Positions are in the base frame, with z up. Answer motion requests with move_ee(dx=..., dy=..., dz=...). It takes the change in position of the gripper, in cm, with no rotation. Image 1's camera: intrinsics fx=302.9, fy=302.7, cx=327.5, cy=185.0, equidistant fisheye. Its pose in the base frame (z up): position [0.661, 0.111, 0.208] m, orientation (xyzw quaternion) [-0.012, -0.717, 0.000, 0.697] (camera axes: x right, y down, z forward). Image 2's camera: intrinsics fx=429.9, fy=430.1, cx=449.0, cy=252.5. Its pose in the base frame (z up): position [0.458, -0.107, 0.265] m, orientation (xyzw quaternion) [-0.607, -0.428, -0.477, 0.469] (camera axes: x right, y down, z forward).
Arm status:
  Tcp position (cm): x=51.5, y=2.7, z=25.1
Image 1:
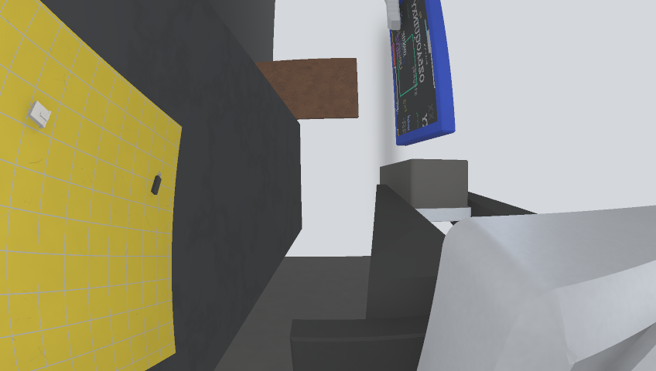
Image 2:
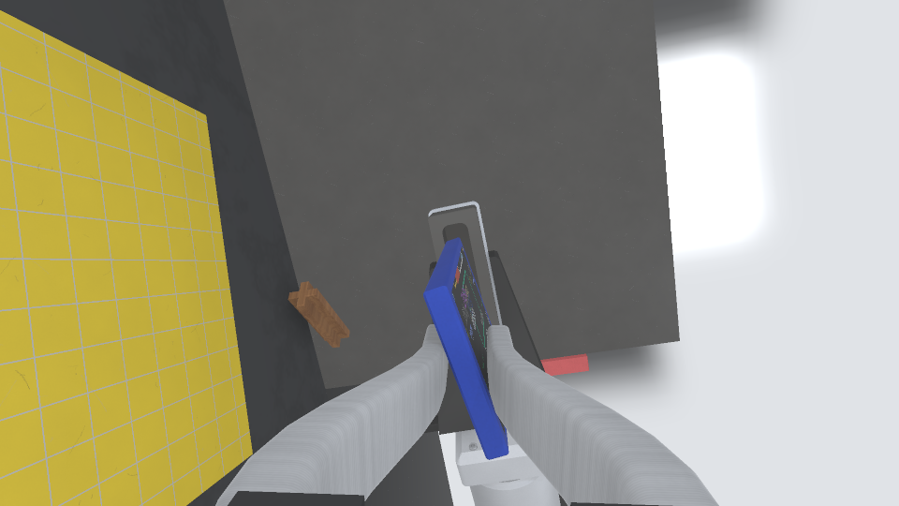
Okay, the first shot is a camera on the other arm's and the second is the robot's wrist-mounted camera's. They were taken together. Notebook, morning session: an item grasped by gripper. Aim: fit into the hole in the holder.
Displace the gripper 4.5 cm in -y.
move_ee(dx=0.0, dy=-4.5, dz=0.0)
